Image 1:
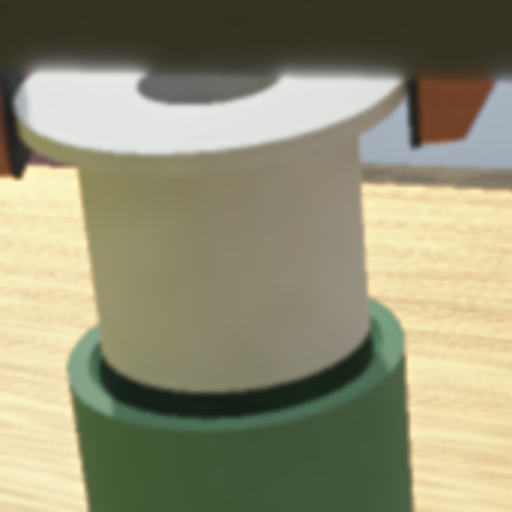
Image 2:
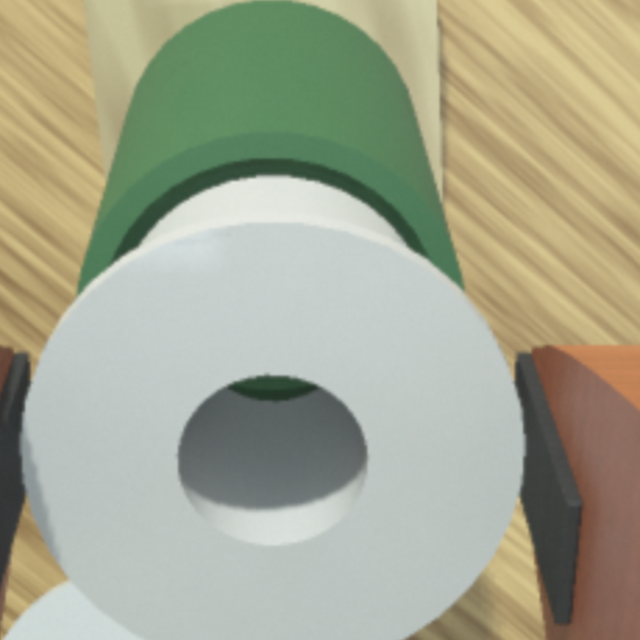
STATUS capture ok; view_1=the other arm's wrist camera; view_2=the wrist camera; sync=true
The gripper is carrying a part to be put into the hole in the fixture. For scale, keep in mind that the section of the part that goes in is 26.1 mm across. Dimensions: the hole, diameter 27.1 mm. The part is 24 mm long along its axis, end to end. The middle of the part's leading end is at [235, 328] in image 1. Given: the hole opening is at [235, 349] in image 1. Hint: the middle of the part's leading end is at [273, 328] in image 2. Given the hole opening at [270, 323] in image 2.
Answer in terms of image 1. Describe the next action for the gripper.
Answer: It's lined up and straight, so slide it straight in.

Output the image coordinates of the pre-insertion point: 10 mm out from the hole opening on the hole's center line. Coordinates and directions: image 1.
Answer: [225, 252]

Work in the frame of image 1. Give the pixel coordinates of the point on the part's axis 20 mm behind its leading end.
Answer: [214, 127]

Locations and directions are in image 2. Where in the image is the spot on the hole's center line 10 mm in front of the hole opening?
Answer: [270, 371]

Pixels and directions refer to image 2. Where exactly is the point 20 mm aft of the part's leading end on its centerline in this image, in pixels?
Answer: [272, 434]

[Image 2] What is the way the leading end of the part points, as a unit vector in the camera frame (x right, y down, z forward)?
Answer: [0.00, -0.45, 0.89]

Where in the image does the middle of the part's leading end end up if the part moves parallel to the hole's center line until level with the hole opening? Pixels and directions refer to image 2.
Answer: [273, 319]

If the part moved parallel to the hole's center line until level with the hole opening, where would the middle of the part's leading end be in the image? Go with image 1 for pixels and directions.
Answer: [237, 347]

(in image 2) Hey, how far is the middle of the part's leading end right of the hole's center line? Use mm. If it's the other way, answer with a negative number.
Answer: 0.2
